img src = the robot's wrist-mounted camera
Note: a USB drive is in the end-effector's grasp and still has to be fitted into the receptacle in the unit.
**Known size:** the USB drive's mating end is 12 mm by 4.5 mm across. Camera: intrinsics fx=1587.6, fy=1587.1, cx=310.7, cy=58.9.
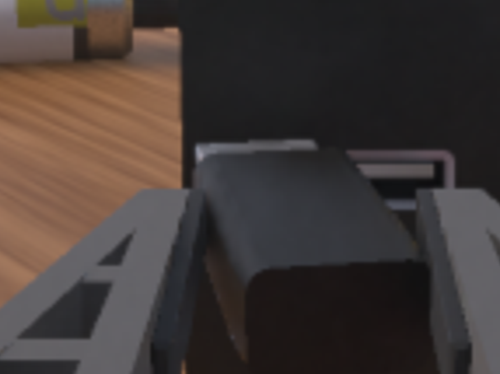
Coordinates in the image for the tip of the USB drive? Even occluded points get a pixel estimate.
[255, 162]
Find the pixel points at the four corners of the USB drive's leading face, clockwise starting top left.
[196, 144], [313, 138], [313, 181], [196, 187]
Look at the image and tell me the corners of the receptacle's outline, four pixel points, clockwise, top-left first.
[331, 158], [446, 158], [445, 201], [331, 201]
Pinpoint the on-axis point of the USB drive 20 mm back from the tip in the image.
[287, 222]
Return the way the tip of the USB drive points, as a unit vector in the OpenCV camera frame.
[-0.18, -0.20, 0.96]
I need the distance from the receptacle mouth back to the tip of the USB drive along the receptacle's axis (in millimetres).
7.9
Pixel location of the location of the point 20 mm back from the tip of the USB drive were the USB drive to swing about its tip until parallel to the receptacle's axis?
[247, 223]
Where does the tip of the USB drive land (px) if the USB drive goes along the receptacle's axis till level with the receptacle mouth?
[257, 142]
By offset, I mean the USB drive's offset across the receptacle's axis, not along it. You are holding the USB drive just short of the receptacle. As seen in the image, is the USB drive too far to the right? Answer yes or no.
No
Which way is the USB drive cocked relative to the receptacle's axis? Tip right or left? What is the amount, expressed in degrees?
10° left
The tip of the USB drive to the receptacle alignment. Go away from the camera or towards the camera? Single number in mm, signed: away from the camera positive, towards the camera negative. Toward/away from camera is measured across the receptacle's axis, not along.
4.5
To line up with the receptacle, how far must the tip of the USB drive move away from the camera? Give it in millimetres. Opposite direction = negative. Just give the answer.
4.5
